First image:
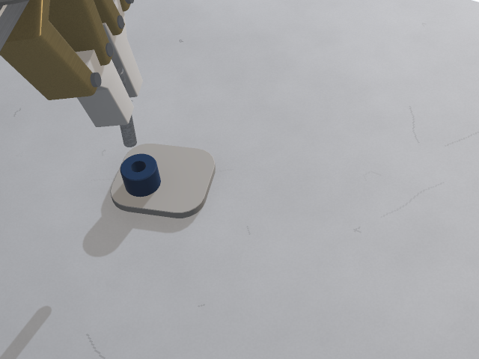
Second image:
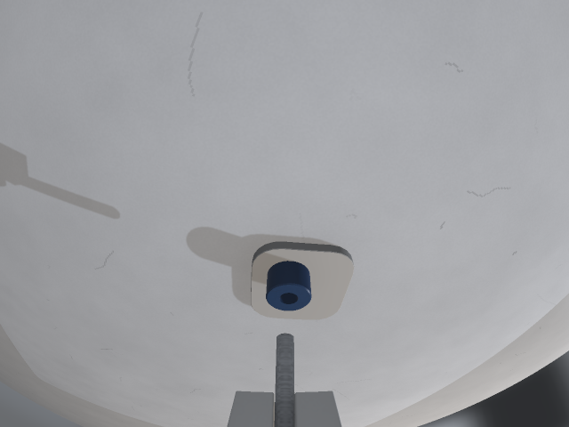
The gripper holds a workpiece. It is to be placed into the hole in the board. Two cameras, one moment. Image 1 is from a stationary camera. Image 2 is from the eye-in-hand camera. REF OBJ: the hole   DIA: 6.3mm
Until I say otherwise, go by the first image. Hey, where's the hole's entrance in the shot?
(138, 166)

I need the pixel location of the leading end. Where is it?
(130, 143)

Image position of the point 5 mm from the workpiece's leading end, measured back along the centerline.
(128, 134)

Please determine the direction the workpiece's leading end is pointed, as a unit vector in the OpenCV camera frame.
[0.02, 0.65, 0.76]

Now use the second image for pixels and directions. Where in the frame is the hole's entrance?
(288, 298)

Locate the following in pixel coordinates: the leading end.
(285, 336)

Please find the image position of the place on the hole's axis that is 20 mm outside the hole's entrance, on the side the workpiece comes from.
(288, 351)

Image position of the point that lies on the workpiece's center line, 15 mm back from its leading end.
(284, 383)

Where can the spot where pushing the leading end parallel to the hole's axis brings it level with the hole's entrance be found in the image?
(285, 298)

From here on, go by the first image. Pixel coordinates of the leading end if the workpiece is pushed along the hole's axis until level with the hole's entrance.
(137, 168)

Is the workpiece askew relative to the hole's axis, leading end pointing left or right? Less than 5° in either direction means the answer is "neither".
neither

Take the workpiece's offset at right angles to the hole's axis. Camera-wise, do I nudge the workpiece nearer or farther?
farther

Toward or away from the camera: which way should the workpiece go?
Away from the camera
